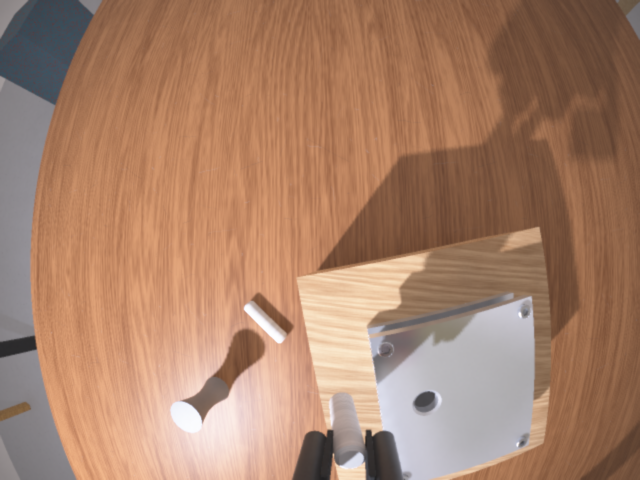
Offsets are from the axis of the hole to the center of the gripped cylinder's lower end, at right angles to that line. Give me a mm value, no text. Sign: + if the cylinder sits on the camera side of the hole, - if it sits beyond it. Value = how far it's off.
11.9

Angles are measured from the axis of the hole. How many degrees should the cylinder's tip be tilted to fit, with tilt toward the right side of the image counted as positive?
6°

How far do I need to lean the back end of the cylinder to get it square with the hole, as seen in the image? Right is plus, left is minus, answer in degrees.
-6°

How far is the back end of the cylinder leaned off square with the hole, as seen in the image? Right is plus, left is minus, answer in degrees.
6°

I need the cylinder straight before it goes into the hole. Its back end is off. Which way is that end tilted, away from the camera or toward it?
Away from the camera.

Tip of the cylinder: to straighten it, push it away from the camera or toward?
Away

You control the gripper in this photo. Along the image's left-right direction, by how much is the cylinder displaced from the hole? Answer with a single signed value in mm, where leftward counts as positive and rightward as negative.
+34.7 mm
